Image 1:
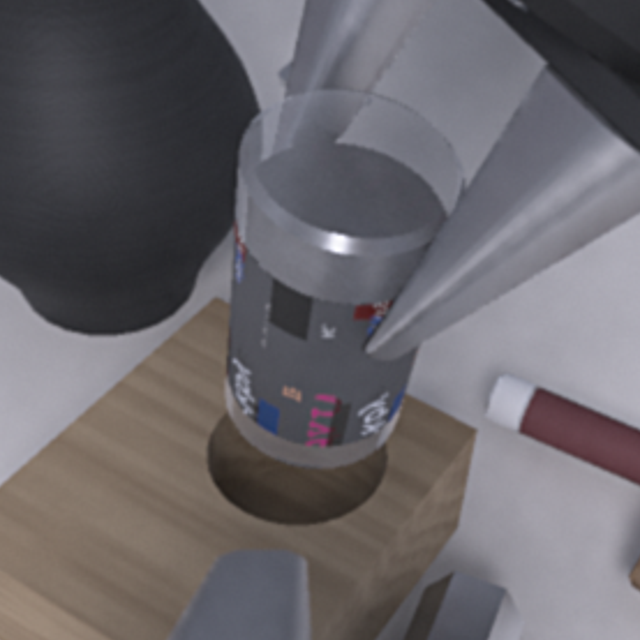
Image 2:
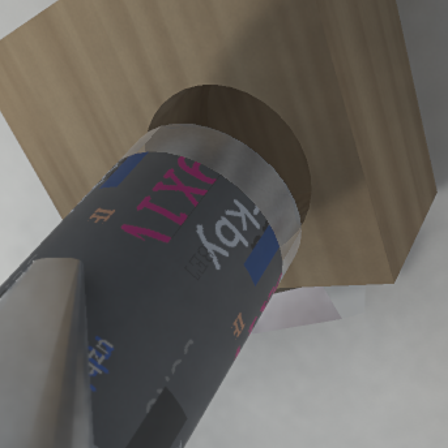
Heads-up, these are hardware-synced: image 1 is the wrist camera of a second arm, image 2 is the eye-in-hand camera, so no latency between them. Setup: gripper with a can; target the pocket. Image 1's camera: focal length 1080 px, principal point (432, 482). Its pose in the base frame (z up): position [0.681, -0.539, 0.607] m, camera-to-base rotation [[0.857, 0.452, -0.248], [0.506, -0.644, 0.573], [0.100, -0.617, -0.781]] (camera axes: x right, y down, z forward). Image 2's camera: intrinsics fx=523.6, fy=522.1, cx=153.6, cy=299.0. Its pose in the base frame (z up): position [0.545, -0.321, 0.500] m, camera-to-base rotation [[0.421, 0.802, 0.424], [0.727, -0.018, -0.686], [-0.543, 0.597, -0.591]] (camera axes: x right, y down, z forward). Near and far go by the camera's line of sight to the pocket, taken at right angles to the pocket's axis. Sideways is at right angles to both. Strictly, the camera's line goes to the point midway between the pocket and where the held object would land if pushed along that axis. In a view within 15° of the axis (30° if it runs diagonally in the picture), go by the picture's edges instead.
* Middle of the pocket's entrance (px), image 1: (298, 452)
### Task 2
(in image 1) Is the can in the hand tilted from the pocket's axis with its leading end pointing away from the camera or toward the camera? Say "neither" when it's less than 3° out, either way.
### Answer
Away
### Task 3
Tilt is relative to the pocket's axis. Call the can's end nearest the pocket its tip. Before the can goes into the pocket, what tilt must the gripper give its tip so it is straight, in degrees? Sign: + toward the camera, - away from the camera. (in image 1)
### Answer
+8°
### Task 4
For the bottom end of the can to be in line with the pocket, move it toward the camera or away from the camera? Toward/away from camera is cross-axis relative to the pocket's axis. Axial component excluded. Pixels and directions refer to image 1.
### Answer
Toward
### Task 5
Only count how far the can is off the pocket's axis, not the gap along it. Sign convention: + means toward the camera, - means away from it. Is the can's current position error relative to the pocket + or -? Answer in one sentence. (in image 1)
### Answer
The error is -.
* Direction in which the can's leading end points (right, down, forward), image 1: [-0.20, 0.50, 0.84]
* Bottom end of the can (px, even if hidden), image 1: (312, 398)
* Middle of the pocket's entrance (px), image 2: (221, 178)
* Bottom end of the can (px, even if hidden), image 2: (212, 204)
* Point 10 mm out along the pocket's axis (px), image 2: (201, 197)
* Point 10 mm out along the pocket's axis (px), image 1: (298, 426)
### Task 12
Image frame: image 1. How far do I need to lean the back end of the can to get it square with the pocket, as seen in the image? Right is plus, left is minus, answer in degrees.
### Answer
-5°
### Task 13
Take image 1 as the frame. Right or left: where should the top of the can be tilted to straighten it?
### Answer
left
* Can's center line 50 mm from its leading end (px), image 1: (338, 258)
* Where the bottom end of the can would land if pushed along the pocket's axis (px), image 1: (312, 437)
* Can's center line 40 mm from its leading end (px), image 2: (111, 340)
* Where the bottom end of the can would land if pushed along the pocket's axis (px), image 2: (242, 173)
